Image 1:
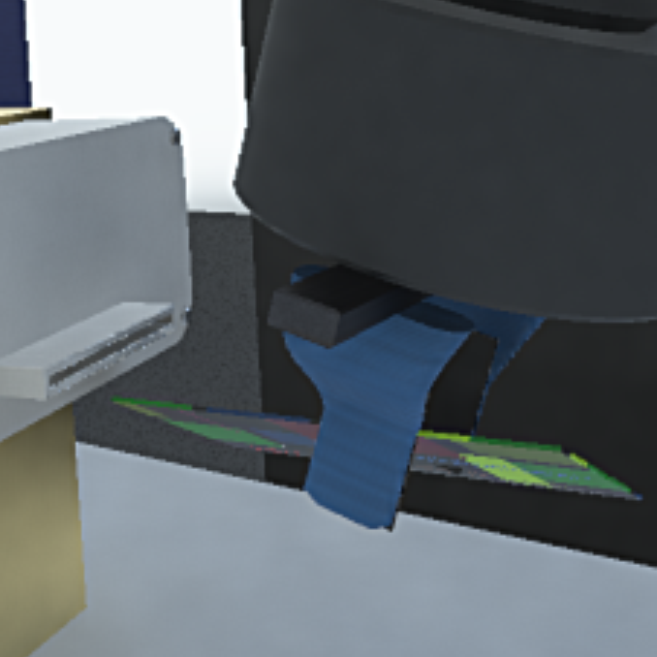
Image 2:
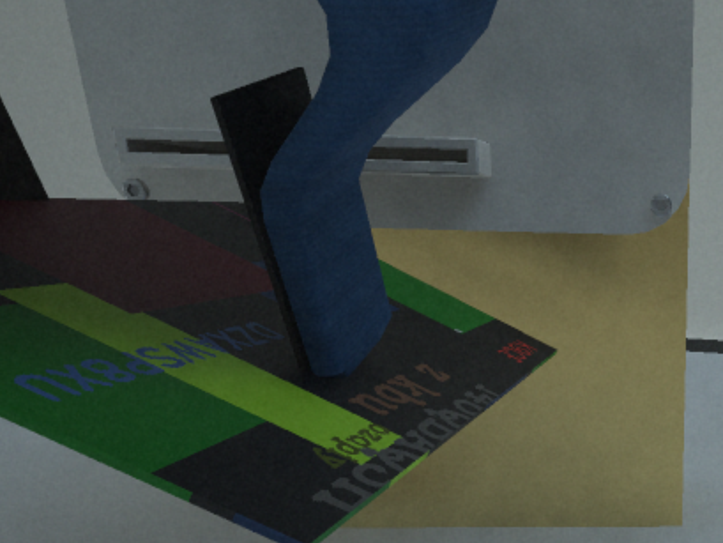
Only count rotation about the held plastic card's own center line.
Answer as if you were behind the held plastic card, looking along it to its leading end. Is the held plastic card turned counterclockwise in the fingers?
no

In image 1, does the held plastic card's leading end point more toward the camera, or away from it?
away

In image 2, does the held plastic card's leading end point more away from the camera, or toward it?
away

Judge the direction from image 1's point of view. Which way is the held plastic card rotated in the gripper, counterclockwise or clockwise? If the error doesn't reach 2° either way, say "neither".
clockwise
